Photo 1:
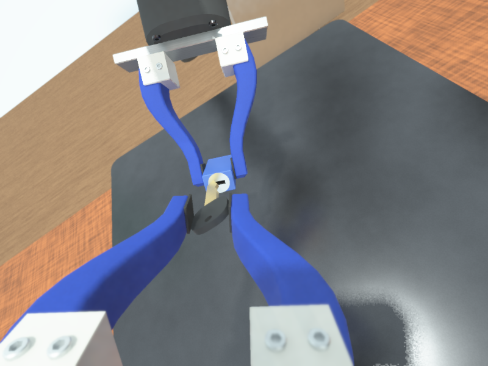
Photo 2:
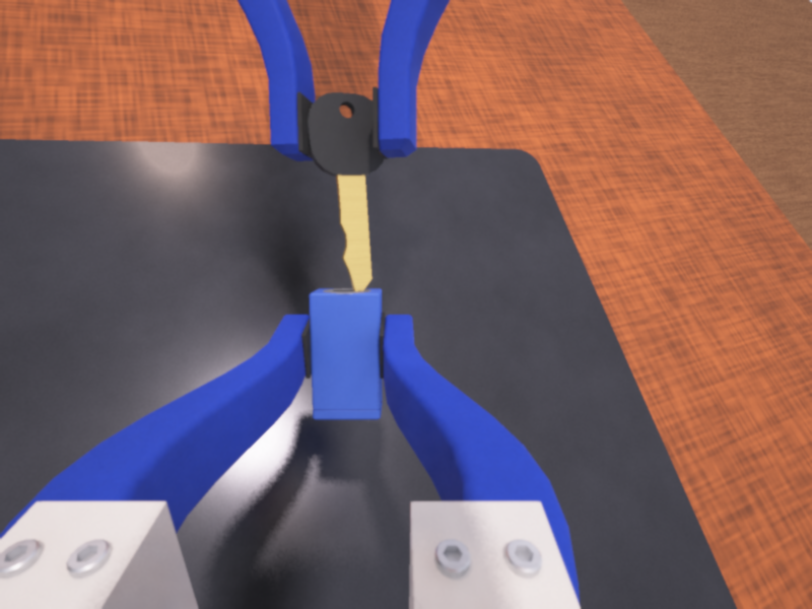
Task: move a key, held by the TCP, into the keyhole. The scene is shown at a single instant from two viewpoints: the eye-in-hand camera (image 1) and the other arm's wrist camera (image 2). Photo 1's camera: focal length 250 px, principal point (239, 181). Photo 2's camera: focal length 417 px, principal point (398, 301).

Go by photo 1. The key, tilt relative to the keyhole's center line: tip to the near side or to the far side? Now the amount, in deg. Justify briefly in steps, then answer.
Tip at (213, 182)
50 mm back along its center line: (209, 224)
If it were straight, that would be at (203, 225)
The difference has a component of 2.2 px to the near side
At about 1.95 px/mm, that's 2.2 / 1.95 = 1.1 mm
Its tail end leans asin(1.1 / 50) = 1° that way, so its tip points to the far side
Answer: Far side, 1°
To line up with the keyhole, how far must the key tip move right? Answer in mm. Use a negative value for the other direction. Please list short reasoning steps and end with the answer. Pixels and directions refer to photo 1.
Tip at (213, 182), keyhole at (218, 182)
Gap along the axis ≈ 0.2 mm
Pushed straight in, it lands at (213, 182)
Its miss has a component of 5.6 px left
Scale that way ≈ 1.6 px/mm
Offset = 5.6 / 1.6 = 3.5 mm
Answer: 3.5
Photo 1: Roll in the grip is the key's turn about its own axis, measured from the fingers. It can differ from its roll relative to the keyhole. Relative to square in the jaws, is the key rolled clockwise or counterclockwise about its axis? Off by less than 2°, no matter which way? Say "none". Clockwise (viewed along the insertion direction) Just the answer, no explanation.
Counterclockwise
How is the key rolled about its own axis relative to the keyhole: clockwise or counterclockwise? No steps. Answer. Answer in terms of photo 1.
Counterclockwise
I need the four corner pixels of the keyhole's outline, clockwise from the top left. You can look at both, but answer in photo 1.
(212, 182), (224, 179), (225, 183), (213, 186)
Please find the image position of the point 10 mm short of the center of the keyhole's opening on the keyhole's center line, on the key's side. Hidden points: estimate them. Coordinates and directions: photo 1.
(217, 189)
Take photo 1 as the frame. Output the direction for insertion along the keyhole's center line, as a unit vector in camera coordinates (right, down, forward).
[-0.01, -0.38, 0.93]
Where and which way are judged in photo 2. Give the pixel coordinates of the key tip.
(358, 290)
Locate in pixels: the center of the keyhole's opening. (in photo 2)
(347, 290)
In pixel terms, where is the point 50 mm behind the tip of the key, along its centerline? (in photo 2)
(345, 101)
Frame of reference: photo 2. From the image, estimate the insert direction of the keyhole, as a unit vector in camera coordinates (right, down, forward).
[0.00, 0.99, 0.13]
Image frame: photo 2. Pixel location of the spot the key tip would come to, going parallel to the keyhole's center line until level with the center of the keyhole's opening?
(358, 291)
